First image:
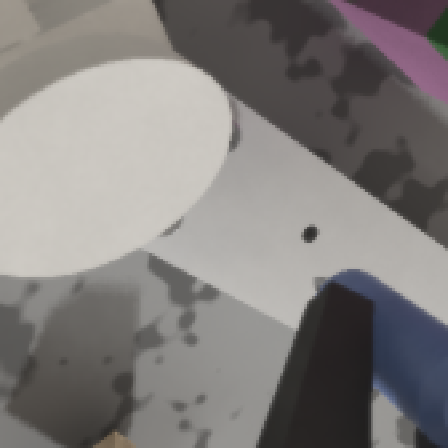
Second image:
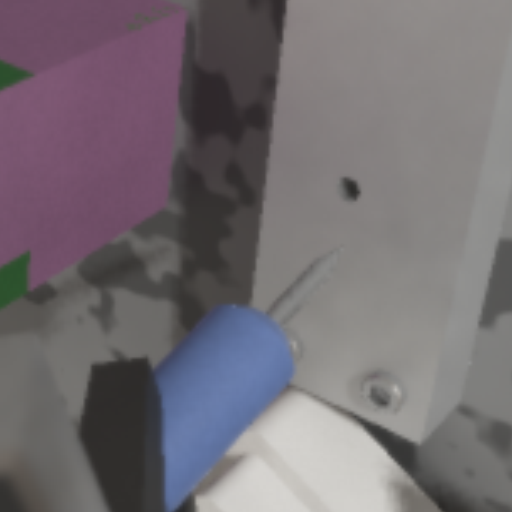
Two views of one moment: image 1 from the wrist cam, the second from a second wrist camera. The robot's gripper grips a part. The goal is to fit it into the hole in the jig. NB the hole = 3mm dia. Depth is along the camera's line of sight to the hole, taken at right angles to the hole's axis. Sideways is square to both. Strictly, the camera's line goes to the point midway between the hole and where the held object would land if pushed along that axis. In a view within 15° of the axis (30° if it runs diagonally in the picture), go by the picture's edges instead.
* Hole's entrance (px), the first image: x=310, y=234
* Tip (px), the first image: x=314, y=279
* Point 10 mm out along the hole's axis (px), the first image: x=342, y=261
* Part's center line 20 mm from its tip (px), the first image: x=360, y=316
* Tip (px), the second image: x=342, y=247
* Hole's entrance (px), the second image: x=347, y=189
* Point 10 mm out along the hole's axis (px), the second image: x=301, y=223
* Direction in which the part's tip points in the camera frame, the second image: [0.65, -0.61, 0.46]
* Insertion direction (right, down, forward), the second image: [0.61, -0.39, 0.69]
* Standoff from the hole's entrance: 9 mm
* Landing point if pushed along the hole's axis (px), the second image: x=381, y=216
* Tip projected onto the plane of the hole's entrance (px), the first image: x=286, y=253
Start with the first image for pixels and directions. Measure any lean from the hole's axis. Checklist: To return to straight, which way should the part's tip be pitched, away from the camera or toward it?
The tip should be pitched 19° toward the camera.
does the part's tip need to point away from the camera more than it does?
no
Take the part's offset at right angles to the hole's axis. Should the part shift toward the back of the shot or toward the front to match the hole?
Toward the back
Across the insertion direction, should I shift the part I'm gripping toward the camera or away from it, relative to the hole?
I should shift it away from the camera.
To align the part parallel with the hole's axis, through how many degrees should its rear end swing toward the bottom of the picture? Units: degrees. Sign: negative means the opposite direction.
2
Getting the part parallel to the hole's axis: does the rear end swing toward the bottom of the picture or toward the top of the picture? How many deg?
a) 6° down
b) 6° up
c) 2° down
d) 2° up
c
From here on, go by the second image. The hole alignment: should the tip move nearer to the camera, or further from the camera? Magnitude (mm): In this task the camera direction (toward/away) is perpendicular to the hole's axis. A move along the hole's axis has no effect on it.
Further, 1 mm
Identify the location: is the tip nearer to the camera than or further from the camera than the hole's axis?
Nearer
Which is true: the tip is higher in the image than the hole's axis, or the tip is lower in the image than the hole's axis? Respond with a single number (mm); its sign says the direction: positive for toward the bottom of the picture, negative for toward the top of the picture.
5
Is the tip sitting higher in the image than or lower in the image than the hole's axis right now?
Lower
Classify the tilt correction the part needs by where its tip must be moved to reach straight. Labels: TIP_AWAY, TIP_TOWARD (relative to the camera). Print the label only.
TIP_AWAY
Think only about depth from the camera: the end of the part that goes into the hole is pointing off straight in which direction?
Toward the camera
